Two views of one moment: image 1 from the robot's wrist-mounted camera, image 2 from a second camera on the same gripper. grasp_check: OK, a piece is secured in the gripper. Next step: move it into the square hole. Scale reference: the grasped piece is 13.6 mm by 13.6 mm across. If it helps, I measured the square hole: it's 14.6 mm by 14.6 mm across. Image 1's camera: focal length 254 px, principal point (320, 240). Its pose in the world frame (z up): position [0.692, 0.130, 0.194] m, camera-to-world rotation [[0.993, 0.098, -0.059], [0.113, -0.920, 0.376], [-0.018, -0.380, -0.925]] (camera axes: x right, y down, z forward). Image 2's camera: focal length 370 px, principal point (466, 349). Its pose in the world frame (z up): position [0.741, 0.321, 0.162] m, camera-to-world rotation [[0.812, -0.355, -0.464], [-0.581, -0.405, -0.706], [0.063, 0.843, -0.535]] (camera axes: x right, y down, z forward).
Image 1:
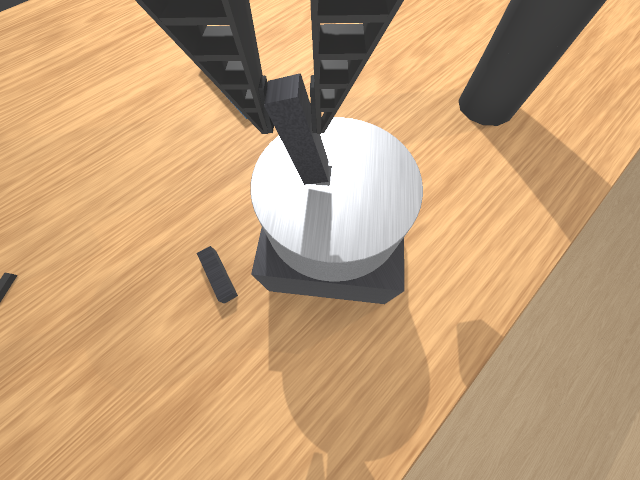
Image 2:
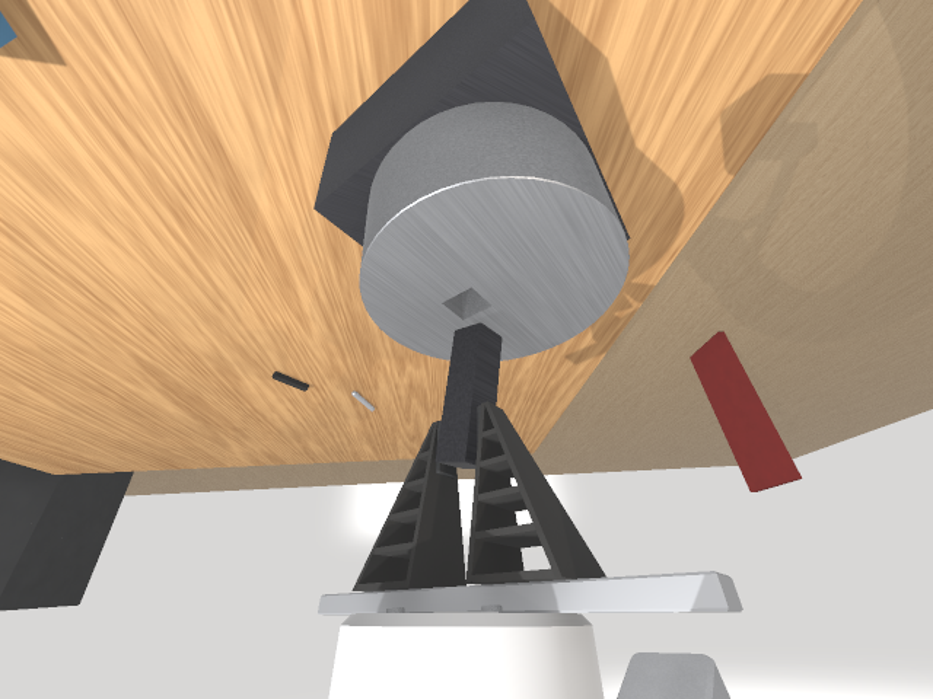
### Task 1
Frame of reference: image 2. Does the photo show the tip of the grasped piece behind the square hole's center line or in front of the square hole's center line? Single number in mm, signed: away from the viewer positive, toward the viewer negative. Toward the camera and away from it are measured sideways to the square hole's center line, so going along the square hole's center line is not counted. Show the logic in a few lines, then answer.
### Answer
Image 2: tip at (478, 333), square hole at (467, 304)
Image 1: tip at (316, 173), square hole at (318, 174)
Let g be the gap along the axis, d the offset away from image 2's camera, and s the offset to the right in image 2
s ≈ 3.5 mm
In image 2 it looks 11.6 mm out along the axis: 0.77 g + 0.63 d - 0.01 s = 11.6
In image 1 it looks 0.6 mm out along the axis: 0.6 g - 0.61 d - 0.51 s = 0.6
Solving: g = 10.1 mm, d = 6.1 mm
Final answer: 6.1
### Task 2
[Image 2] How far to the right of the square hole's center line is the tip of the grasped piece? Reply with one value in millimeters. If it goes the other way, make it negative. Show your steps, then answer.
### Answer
Tip at (478, 333), square hole at (467, 304)
Gap along the axis ≈ 10.2 mm
Pushed straight in, it lands at (476, 312)
Its miss has a component of 8.6 px to the right
Scale that way ≈ 2.45 px/mm
Offset = 8.6 / 2.45 = 3.5 mm
Final answer: 3.5
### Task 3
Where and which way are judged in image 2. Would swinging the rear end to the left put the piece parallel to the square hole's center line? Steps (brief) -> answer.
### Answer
Tip at (478, 333)
50 mm back along its center line: (463, 461)
If it were straight, that would be at (490, 457)
The difference has a component of 28.0 px to the left
At about 2.97 px/mm, that's 28.0 / 2.97 = 9.4 mm
Its rear end leans asin(9.4 / 50) = 11° that way, so its tip points to the right
Final answer: No
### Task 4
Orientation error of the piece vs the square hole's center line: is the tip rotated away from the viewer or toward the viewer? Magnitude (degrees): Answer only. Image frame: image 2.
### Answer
Toward, 7 degrees
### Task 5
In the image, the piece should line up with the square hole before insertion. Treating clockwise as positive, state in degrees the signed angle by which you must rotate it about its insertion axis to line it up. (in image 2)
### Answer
+5°
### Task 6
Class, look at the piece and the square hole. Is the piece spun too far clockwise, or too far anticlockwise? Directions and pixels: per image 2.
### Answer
anticlockwise
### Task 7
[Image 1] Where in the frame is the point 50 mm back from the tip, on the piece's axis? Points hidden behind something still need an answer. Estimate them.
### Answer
(283, 91)
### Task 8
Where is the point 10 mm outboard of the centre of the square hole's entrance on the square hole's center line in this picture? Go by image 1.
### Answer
(318, 163)
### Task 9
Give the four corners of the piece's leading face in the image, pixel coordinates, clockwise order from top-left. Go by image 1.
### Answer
(306, 165), (328, 162), (327, 181), (305, 184)
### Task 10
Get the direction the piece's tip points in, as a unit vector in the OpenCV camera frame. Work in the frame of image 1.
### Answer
[0.24, 0.39, 0.89]
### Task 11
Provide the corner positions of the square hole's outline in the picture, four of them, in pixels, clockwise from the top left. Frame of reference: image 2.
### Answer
(441, 303), (471, 287), (492, 306), (463, 320)
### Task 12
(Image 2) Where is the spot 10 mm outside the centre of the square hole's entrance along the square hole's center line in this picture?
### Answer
(468, 324)
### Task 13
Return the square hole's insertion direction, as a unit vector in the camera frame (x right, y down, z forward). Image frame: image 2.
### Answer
[-0.06, -0.84, 0.53]
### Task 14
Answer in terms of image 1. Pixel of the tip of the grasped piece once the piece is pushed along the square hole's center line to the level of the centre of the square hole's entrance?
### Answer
(317, 184)
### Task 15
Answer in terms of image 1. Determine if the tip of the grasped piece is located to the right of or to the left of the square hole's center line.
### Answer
Left
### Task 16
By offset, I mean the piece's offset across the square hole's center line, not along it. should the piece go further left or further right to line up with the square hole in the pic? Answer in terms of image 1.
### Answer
further right
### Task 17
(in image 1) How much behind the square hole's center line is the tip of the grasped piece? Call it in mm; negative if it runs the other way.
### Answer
-6.8
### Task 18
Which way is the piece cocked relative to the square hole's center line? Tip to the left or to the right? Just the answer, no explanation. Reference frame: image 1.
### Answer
Right
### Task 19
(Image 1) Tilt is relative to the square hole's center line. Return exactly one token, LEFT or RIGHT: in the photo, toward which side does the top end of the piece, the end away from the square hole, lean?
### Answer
LEFT
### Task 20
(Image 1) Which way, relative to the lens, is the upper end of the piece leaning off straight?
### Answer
Away from the lens
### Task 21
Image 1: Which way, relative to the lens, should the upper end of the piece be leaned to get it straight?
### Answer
Toward the lens
